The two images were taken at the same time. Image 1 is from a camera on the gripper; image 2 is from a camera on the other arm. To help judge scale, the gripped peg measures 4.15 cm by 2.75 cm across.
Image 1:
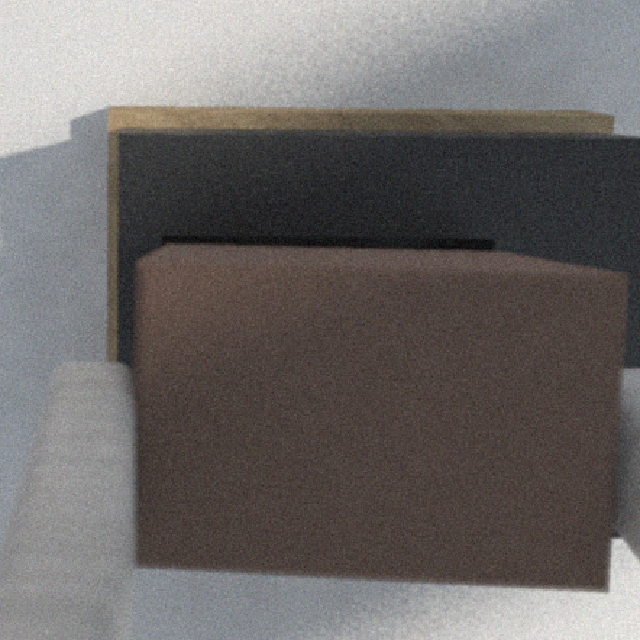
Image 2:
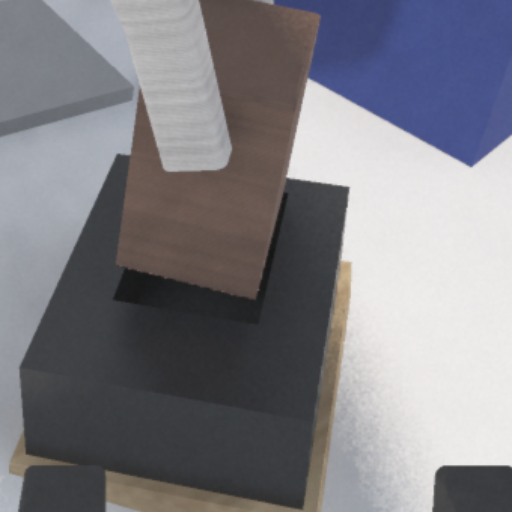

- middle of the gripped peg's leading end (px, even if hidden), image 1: [328, 356]
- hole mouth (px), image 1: [322, 345]
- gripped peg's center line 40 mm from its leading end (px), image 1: [367, 421]
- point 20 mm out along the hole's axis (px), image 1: [350, 387]
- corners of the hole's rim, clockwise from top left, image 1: [161, 234], [494, 238], [478, 452], [158, 448]
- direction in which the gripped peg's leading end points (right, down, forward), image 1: [0.09, -0.08, 0.99]
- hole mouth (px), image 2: [205, 243]
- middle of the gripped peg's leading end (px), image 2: [205, 225]
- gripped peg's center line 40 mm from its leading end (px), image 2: [235, 54]
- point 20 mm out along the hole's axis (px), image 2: [208, 165]
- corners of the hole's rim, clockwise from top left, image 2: [161, 174], [288, 193], [258, 324], [112, 300]
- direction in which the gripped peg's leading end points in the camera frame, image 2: [-0.11, 0.87, 0.48]
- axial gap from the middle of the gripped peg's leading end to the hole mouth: 4.6 mm
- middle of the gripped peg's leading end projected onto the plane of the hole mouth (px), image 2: [204, 243]
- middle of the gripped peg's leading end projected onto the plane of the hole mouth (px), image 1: [322, 347]

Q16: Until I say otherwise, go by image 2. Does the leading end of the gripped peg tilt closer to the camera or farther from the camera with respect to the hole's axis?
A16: closer

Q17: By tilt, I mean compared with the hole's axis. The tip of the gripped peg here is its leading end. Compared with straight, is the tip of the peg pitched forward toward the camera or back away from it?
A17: The tip is pitched forward toward the camera.

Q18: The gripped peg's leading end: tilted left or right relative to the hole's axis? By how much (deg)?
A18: left, 6 deg

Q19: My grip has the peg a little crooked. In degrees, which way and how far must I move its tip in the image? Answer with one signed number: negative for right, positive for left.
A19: -6°

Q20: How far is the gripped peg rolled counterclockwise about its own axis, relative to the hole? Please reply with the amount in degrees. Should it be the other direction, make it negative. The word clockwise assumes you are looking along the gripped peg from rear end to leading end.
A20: 0
